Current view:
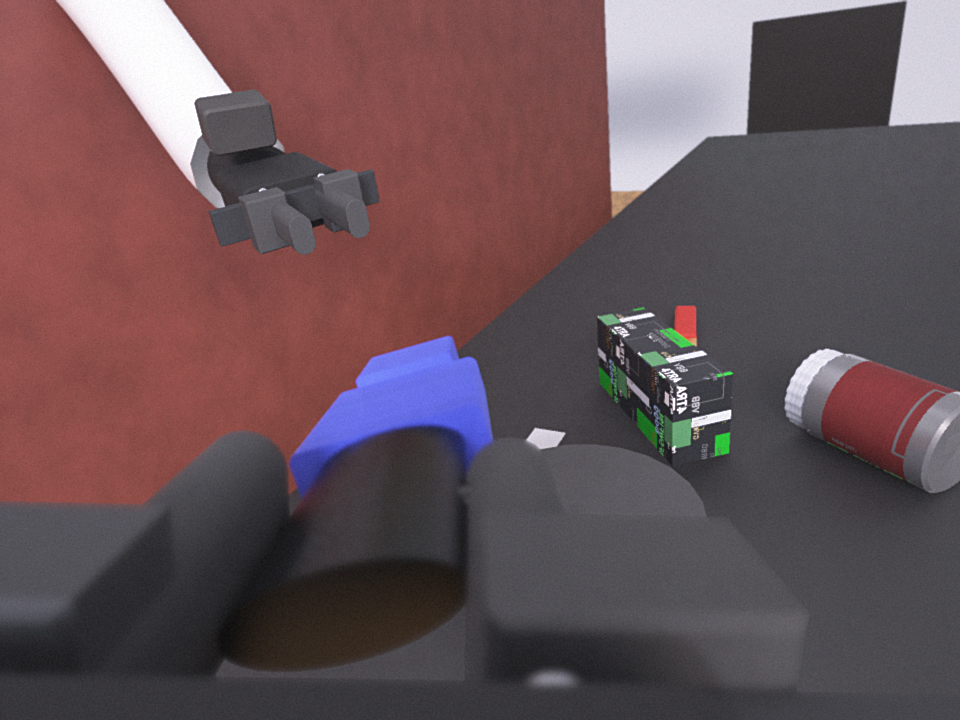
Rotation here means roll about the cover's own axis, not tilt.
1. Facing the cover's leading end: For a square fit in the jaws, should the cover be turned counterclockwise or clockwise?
counterclockwise
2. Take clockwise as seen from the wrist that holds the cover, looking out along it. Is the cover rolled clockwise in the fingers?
no
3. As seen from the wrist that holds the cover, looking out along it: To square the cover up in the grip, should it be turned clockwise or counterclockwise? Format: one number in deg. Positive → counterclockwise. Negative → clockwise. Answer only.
-18
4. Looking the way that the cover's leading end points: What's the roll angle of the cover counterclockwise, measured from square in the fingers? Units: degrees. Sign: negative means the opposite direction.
18
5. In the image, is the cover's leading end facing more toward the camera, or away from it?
away
